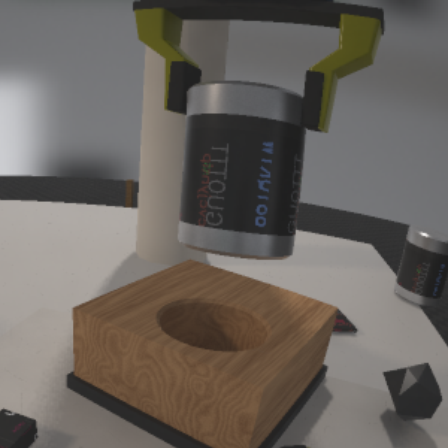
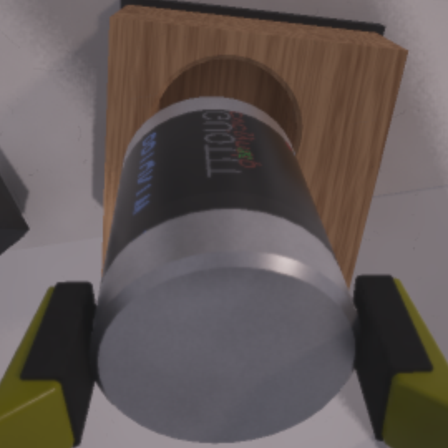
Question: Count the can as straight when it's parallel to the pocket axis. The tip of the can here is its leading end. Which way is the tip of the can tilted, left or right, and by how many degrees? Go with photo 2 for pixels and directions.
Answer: Left, 3 degrees

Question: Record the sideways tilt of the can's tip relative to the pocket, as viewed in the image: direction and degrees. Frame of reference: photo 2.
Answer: Left, 3°

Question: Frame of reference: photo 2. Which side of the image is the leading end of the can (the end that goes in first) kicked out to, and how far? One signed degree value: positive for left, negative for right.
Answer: 3°

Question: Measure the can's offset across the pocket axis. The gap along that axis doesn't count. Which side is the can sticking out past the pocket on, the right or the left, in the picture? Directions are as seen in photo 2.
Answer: left

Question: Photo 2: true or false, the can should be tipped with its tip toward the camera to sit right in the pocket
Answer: false

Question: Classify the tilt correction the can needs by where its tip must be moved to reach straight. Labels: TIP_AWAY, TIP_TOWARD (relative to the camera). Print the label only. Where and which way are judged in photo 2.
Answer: TIP_AWAY

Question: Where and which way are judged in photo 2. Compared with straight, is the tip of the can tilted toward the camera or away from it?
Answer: The tip is tilted 7° toward the camera.
